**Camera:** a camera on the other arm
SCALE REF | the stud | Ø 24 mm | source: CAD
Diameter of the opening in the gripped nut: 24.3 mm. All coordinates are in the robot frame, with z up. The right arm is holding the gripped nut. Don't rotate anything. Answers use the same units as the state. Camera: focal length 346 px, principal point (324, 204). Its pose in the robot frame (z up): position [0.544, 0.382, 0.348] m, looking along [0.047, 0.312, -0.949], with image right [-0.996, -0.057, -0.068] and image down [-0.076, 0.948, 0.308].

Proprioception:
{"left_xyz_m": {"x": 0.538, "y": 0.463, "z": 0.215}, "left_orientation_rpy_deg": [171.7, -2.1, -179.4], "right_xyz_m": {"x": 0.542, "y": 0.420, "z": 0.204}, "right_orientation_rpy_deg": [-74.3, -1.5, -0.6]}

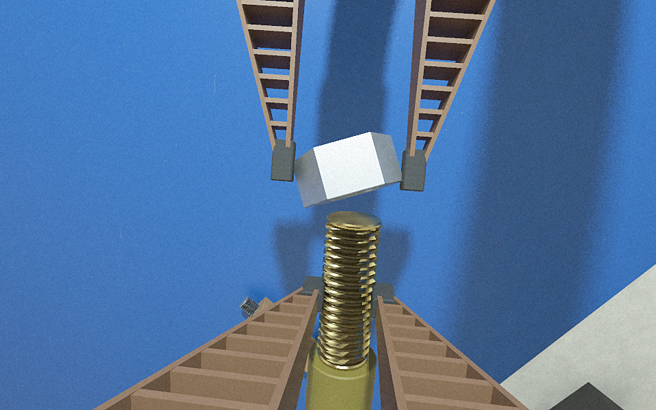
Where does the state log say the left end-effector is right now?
{"x": 0.538, "y": 0.463, "z": 0.215}
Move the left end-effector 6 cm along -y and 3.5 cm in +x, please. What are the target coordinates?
{"x": 0.573, "y": 0.403, "z": 0.215}
